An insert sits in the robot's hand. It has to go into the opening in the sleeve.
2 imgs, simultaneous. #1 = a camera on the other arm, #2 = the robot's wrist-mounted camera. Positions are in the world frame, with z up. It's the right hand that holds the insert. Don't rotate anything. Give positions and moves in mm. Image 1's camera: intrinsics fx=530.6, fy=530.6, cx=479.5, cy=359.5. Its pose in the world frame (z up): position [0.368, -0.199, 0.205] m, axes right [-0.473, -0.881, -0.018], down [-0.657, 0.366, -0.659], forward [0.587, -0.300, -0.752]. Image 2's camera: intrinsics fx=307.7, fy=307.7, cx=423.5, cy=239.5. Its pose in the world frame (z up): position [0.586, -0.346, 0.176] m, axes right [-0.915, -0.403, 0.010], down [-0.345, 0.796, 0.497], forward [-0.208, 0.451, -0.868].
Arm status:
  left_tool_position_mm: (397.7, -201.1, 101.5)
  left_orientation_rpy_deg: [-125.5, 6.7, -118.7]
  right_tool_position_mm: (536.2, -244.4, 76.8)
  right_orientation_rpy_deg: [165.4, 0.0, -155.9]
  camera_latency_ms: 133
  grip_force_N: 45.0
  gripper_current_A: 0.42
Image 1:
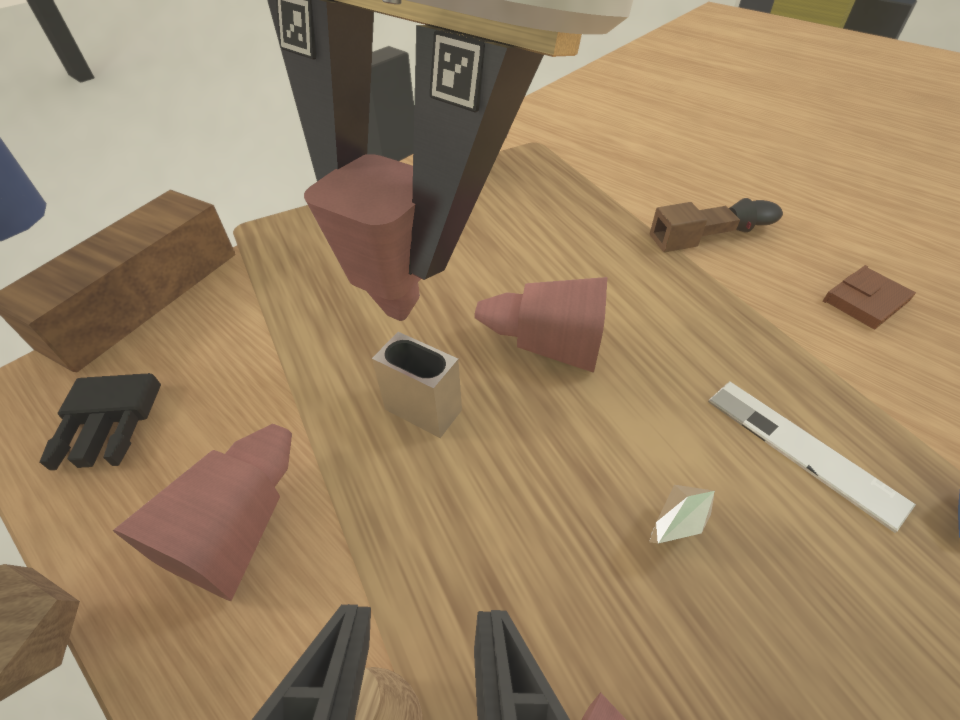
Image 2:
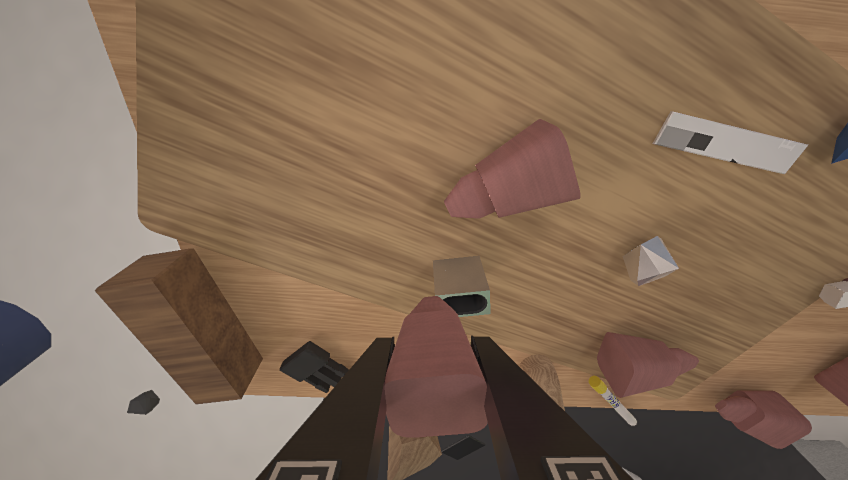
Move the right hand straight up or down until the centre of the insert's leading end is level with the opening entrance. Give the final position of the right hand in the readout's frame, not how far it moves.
(536.2, -244.4, 70.0)
